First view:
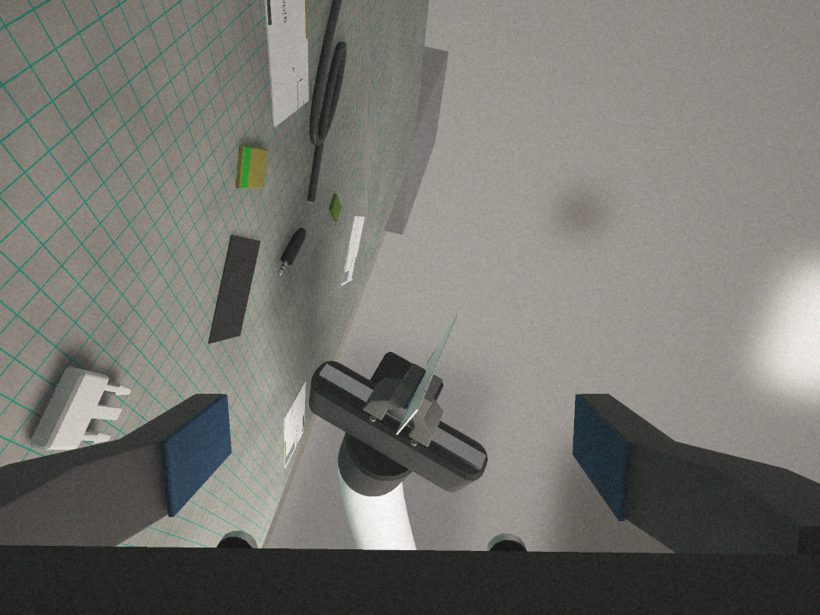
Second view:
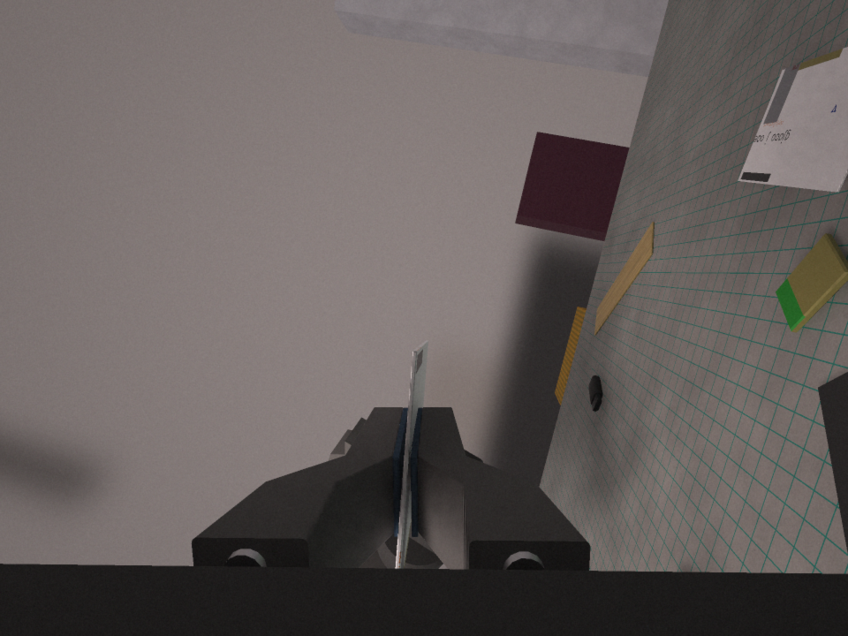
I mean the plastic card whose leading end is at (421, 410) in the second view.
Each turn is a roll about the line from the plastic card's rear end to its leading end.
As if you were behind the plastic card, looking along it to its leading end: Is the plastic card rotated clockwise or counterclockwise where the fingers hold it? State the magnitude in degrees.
5 degrees clockwise
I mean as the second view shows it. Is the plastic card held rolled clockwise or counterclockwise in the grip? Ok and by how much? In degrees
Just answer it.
5 degrees clockwise
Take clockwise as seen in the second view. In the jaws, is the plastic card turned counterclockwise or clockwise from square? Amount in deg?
5 degrees clockwise
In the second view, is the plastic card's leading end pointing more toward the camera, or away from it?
away
